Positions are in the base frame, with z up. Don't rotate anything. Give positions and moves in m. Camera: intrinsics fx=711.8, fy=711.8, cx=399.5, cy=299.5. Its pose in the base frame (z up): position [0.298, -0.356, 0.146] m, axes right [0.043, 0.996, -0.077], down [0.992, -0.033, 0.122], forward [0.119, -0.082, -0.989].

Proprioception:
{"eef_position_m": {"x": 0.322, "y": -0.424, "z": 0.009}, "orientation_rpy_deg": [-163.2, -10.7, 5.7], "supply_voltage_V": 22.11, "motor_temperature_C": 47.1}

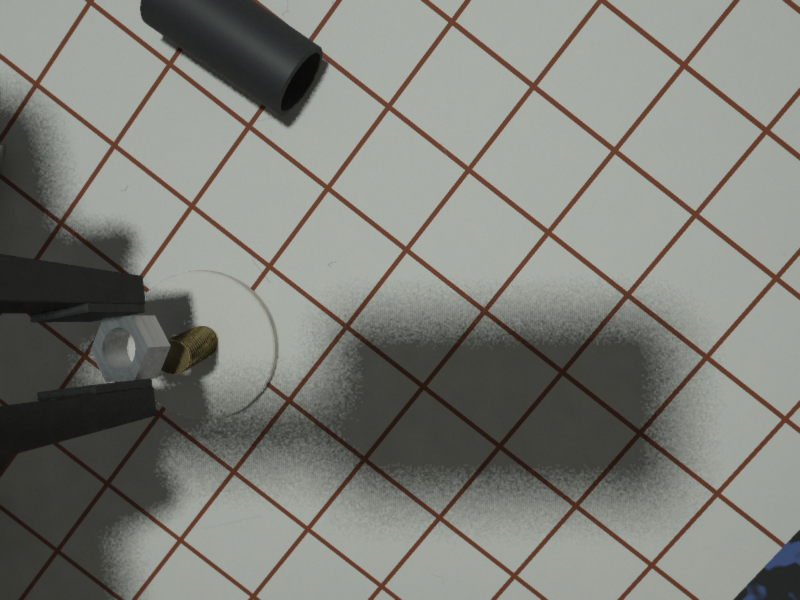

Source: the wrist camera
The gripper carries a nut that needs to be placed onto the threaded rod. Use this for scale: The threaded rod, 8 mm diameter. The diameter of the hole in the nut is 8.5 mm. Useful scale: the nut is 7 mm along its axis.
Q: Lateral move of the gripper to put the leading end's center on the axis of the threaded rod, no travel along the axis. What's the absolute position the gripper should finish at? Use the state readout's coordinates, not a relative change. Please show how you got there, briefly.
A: Now at {"x": 0.322, "y": -0.424, "z": 0.009}
Move by {"x": 0.003, "y": 0.003, "z": 0.000}
x: 0.322 + 0.003 = 0.325
y: -0.424 + 0.003 = -0.421
z: 0.009 + 0.000 = 0.009
Answer: {"x": 0.325, "y": -0.421, "z": 0.009}
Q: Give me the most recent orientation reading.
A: [-163.2, -10.7, 5.7]
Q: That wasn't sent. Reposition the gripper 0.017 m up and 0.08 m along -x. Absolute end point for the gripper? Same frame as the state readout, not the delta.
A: {"x": 0.242, "y": -0.424, "z": 0.026}
